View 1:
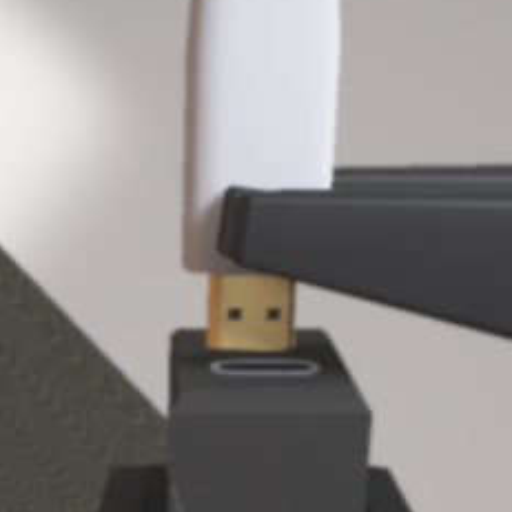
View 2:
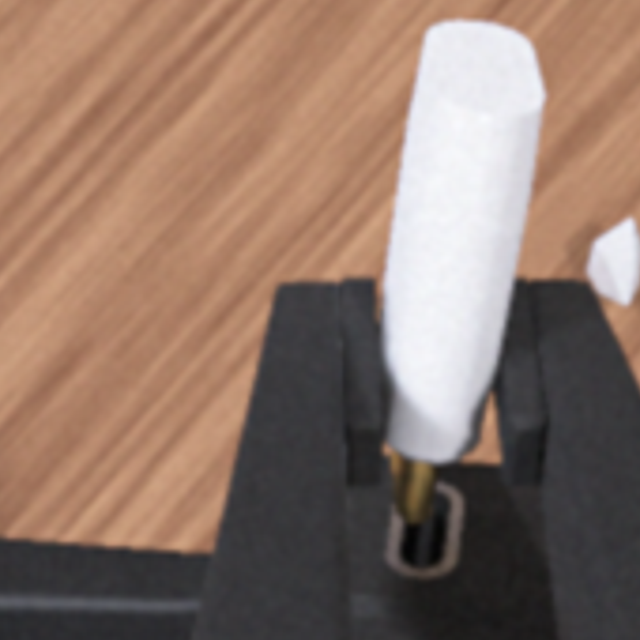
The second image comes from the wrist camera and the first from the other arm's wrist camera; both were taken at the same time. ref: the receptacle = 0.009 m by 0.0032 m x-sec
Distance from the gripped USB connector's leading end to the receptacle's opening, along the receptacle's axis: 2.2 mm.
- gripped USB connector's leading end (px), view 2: (410, 487)
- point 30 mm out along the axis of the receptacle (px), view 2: (442, 128)
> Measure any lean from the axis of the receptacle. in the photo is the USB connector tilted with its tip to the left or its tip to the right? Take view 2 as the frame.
left
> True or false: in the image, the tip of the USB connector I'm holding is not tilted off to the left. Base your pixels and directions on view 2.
False
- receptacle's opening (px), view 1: (264, 367)
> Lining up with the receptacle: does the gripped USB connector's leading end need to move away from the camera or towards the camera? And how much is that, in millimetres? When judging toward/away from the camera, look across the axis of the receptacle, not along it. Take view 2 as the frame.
towards, 2 mm
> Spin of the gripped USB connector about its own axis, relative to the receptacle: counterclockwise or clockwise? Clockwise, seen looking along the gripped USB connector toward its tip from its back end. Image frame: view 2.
counterclockwise
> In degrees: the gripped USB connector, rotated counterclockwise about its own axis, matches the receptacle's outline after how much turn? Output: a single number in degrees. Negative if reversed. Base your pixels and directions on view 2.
-9
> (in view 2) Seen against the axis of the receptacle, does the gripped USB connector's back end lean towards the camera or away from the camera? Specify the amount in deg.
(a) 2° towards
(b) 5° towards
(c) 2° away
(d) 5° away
a
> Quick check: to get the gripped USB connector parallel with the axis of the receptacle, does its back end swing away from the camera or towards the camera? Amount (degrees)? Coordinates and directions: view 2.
away, 2°
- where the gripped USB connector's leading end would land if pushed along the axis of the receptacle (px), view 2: (409, 512)
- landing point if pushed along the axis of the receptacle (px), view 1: (249, 371)
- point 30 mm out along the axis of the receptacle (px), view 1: (277, 19)
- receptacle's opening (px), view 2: (425, 528)
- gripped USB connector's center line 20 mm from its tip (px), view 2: (453, 237)
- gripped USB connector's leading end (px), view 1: (249, 348)
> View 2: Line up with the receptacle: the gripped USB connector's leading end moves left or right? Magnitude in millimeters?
right, 1 mm
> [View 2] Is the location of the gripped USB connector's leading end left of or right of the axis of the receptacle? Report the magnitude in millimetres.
left, 1 mm
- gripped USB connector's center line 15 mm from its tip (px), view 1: (256, 180)
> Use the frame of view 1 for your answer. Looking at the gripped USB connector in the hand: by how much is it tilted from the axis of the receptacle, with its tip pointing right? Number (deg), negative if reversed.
-1
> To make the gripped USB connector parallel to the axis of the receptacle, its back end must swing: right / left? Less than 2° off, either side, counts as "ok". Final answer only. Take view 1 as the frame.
ok
